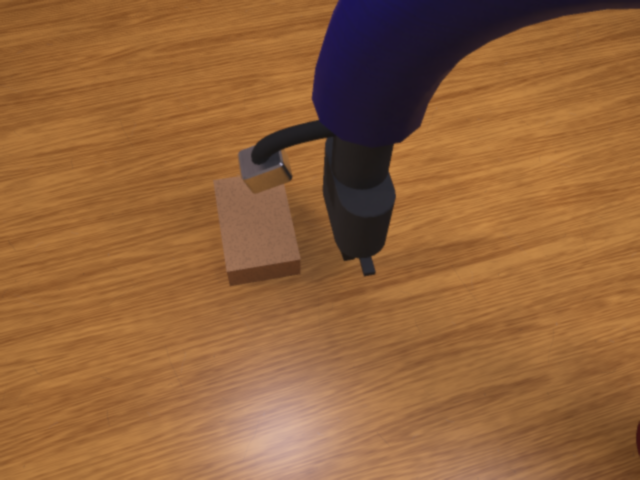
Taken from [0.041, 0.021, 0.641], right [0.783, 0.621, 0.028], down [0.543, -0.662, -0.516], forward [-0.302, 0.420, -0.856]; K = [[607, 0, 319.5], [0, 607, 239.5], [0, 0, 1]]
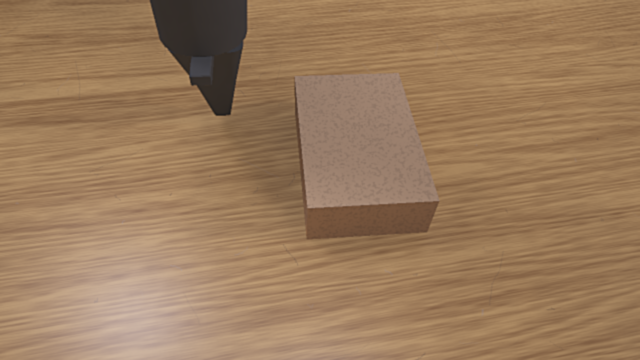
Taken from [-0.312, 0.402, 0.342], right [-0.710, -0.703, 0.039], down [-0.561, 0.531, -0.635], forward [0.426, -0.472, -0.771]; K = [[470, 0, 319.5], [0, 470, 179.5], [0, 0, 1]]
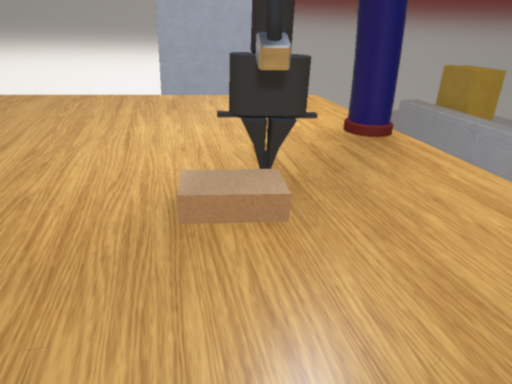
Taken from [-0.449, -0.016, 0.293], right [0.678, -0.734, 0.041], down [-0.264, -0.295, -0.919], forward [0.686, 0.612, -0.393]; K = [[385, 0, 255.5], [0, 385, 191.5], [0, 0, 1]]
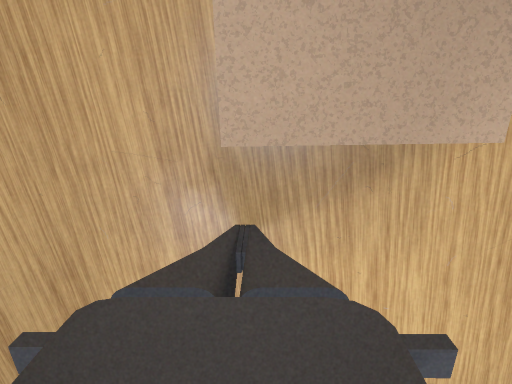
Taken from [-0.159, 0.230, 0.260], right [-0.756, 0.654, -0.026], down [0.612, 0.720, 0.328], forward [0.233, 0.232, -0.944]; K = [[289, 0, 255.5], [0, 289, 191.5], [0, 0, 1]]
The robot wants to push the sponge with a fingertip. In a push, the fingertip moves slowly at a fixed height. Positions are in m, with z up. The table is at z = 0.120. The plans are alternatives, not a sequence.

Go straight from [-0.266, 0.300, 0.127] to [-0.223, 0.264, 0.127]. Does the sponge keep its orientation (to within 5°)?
Yes.

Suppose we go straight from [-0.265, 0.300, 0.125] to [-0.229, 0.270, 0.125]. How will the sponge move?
It slides along with almost no turn.

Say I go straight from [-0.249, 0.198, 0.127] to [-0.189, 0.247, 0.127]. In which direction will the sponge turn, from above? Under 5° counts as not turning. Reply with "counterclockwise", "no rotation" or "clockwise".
no rotation

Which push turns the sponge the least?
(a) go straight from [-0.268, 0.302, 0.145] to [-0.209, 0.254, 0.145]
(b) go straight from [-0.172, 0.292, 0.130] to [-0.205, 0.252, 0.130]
(a)

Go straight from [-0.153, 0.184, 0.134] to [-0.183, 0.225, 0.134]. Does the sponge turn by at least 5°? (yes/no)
no

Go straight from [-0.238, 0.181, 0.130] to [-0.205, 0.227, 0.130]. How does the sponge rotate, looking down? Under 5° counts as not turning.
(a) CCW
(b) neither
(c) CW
b
